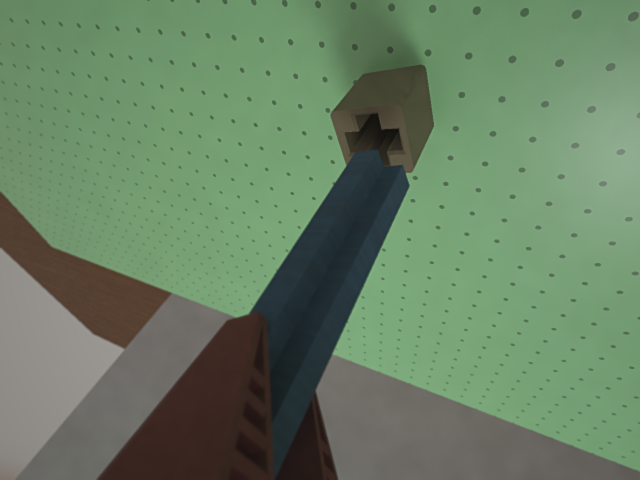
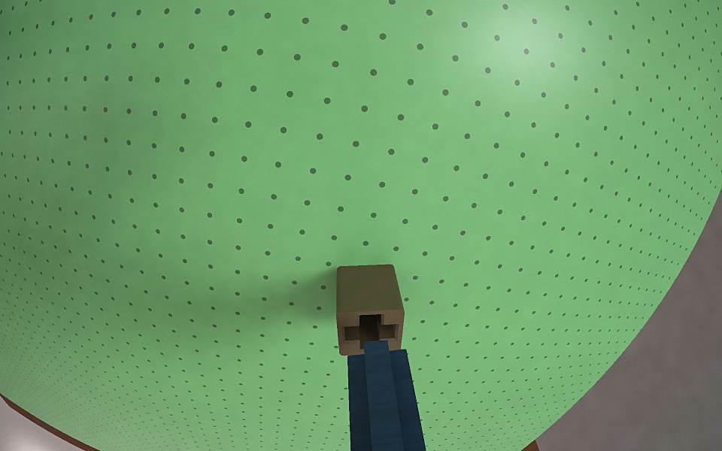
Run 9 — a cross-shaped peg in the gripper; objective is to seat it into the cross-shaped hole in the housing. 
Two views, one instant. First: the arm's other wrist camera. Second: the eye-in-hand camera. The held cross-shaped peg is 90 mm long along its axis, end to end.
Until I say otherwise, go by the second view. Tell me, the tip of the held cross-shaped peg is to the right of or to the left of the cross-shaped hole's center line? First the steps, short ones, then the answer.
Tip at (377, 357), cross-shaped hole at (370, 334)
Gap along the axis ≈ 18.9 mm
Pushed straight in, it lands at (373, 319)
Its miss has a component of 4.2 px to the right
Scale that way ≈ 2.53 px/mm
Offset = 4.2 / 2.53 = 1.7 mm
Answer: right
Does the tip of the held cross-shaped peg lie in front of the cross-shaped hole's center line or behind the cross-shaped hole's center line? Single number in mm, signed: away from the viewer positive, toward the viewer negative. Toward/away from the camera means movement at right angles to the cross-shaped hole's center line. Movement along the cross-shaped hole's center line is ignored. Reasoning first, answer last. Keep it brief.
The second view: tip at (377, 357), cross-shaped hole at (370, 334)
The first view: tip at (377, 176), cross-shaped hole at (372, 142)
Let g be the gap along the axis, d the offset away from the second view's camera, and s the offset to the right in the second view
s ≈ 1.7 mm
In the second view it looks 8.3 mm out along the axis: 0.74 g + 0.67 d - 0.01 s = 8.3
In the first view it looks 7.0 mm across the axis (right is positive): -0.69 d + 0.72 s = 7.0
Solving: g = 18.8 mm, d = -8.4 mm
Answer: -8.4
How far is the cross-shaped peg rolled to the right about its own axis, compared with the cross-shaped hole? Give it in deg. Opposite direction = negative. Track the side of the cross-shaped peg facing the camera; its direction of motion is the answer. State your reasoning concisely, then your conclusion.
Across its tip, its midline runs from (351, 360) to (402, 354)
Matched to the cross-shaped hole, that would run from (351, 358) to (402, 355)
So it's rolled about 5° to the left
Answer: -5
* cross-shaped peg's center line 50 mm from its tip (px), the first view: (307, 302)
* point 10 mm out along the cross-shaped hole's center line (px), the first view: (362, 158)
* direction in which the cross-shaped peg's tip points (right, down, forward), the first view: [0.41, -0.69, 0.60]
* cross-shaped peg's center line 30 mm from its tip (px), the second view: (386, 435)
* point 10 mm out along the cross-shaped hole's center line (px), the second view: (372, 353)
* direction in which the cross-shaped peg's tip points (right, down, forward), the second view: [-0.05, -0.49, 0.87]
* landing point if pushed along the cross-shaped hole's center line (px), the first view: (395, 143)
